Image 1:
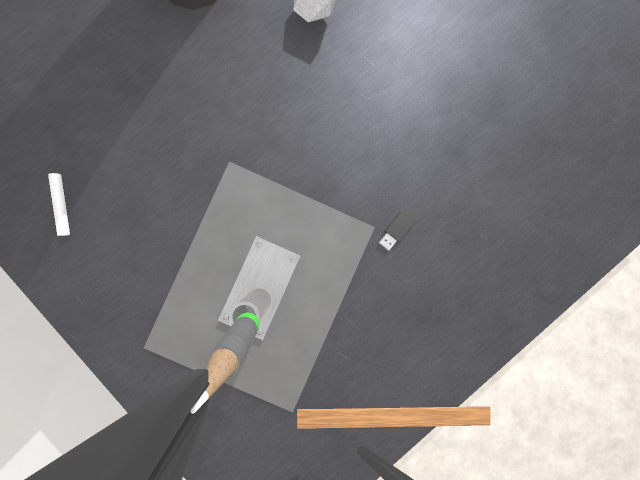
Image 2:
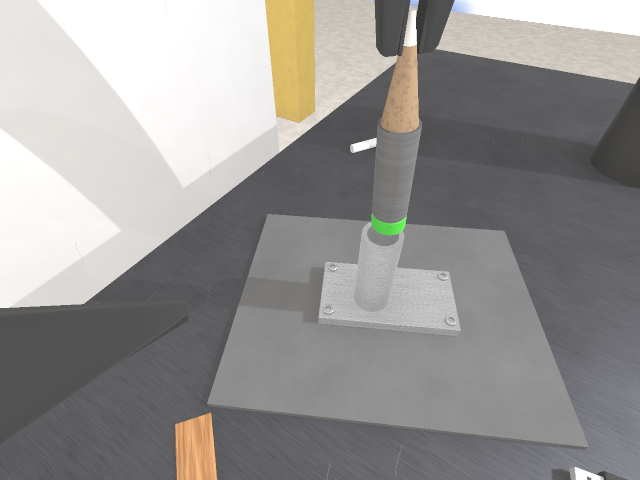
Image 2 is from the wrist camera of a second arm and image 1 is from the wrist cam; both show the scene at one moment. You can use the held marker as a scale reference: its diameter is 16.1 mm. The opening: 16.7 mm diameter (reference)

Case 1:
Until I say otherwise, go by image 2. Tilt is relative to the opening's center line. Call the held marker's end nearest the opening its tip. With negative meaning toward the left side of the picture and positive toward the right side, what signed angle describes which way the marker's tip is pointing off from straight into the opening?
+3°
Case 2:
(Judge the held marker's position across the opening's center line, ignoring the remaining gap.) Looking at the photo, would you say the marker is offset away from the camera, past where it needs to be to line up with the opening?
No
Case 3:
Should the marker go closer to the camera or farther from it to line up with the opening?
Farther
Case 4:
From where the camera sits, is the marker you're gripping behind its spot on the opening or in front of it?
In front
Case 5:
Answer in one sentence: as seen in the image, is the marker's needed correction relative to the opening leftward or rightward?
Its needed correction is leftward.
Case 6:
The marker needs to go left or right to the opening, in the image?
Left
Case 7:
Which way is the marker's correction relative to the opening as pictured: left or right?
Left
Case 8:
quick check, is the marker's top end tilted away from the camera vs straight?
no
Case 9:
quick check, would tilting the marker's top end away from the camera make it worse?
no
